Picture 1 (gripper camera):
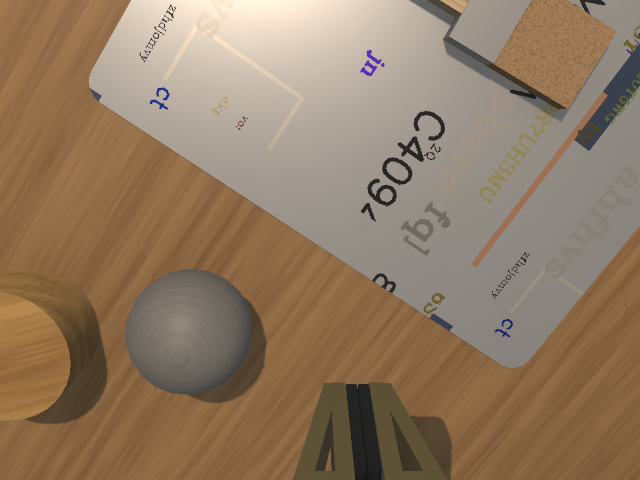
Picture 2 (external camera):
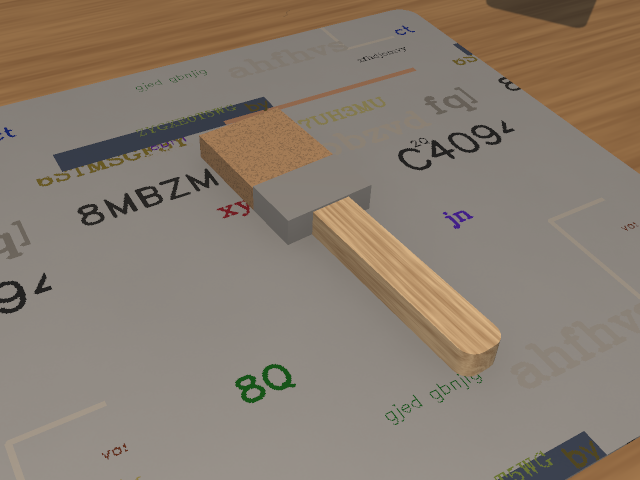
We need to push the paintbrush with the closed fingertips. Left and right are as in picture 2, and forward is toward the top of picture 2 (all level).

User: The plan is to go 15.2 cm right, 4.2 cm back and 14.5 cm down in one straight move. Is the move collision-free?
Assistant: Yes.
